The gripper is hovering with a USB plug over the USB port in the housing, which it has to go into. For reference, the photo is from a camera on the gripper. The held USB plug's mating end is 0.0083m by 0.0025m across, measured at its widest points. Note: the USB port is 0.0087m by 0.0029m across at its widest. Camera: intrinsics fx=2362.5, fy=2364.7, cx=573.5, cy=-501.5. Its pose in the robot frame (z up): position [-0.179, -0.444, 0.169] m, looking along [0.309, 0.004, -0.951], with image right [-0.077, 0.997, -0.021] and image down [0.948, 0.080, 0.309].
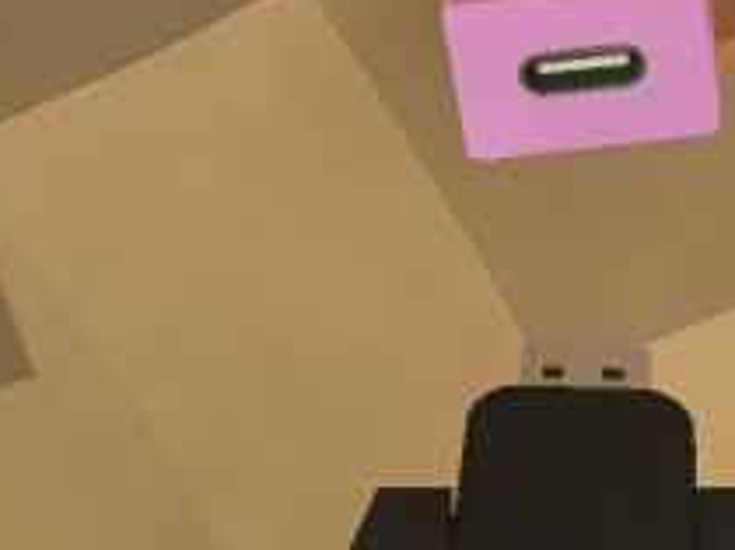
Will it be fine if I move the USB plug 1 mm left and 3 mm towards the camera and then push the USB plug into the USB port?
Not yet. Roll the USB plug 8° counterclockwise, as seen from its back end. Then make that move, and slide it straight in.

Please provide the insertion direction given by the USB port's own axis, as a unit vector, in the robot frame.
[0.00, 0.00, -1.00]

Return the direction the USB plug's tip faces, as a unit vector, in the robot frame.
[-0.01, 0.02, -1.00]

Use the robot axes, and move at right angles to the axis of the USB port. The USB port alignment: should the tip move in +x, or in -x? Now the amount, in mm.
-x, 3 mm

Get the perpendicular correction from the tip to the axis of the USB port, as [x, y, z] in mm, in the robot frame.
[-3.0, -0.9, 0.0]

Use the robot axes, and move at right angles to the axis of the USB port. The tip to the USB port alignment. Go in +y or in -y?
-y

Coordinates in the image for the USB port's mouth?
(582, 70)

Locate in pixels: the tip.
(585, 355)

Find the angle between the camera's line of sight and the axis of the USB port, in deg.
32°

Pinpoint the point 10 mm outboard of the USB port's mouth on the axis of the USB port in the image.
(580, 148)

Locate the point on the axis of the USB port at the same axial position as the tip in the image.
(574, 312)

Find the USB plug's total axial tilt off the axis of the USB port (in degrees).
1°
